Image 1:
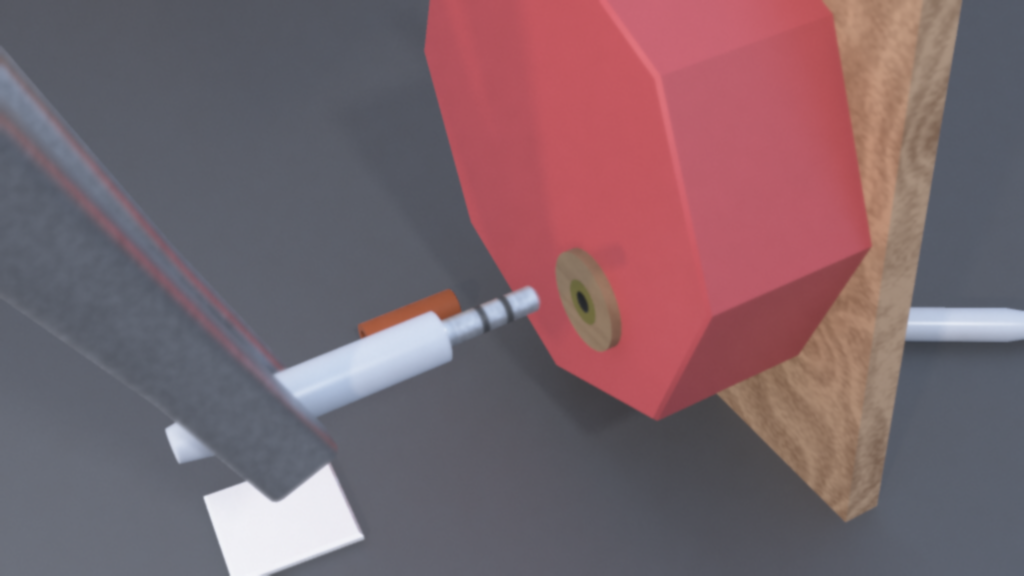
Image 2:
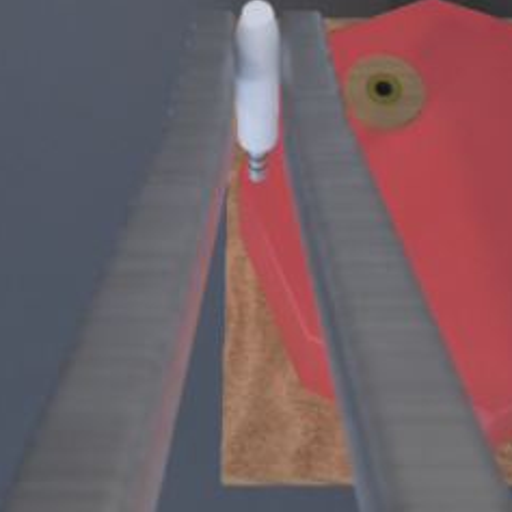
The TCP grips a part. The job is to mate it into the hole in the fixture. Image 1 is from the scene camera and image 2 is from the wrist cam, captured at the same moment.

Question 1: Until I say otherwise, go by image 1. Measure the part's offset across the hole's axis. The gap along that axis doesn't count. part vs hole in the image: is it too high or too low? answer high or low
high
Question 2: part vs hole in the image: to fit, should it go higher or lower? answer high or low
low
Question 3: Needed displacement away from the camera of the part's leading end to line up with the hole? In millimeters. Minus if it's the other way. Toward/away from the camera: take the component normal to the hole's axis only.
41.5
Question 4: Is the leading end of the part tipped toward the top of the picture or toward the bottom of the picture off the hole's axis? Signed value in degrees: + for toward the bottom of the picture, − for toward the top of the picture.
0
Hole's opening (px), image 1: [582, 302]
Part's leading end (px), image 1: [535, 296]
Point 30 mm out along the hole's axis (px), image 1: [420, 370]
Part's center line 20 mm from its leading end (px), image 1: [397, 353]
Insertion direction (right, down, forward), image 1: [0.87, -0.35, 0.34]
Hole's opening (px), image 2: [383, 88]
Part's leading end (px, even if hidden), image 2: [257, 173]
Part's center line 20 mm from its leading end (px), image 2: [257, 116]
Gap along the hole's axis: 22.9 mm
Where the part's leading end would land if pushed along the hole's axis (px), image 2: [257, 227]
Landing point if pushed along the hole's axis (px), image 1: [681, 237]
